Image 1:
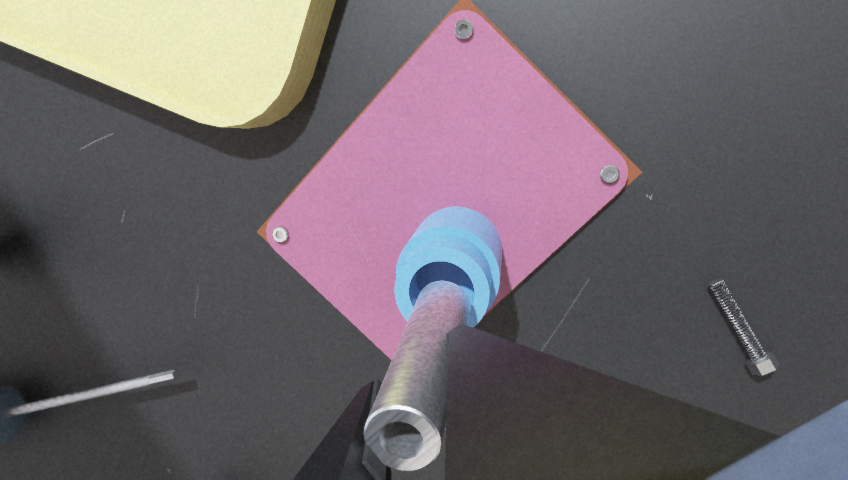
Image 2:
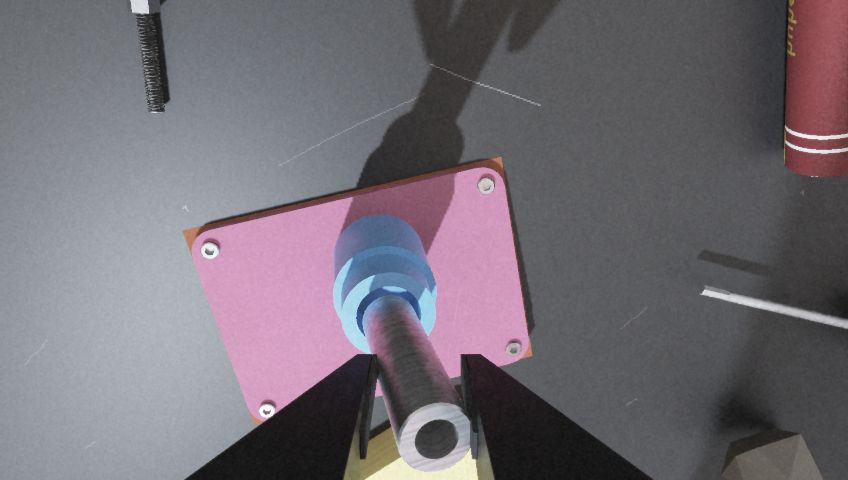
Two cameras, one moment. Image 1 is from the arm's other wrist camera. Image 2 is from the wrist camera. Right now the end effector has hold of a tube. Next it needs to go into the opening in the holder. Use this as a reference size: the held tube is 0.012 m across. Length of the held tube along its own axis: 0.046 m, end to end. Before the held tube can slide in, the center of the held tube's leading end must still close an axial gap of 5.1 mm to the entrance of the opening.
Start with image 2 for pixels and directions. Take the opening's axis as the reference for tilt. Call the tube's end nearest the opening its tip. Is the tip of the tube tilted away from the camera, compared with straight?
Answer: Yes

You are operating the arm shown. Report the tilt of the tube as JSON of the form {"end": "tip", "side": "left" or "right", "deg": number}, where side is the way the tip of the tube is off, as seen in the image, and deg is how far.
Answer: {"end": "tip", "side": "left", "deg": 5}

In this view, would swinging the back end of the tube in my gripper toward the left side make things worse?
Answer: No

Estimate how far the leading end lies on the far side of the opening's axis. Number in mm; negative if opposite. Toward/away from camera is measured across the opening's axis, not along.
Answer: -1.6

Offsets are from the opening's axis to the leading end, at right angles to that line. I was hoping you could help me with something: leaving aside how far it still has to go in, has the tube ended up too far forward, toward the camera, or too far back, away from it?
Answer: forward
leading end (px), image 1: (443, 305)
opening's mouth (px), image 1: (441, 292)
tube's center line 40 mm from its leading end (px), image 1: (408, 417)
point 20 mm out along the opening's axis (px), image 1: (429, 326)
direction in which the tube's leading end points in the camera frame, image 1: [0.18, -0.34, 0.92]
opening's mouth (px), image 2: (388, 316)
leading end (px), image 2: (389, 320)
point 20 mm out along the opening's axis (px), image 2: (396, 362)
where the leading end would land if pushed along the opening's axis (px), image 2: (387, 310)
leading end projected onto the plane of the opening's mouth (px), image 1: (446, 297)

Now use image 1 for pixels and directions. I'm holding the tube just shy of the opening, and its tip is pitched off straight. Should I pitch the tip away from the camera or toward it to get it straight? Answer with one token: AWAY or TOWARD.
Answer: AWAY

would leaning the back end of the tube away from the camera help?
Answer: no
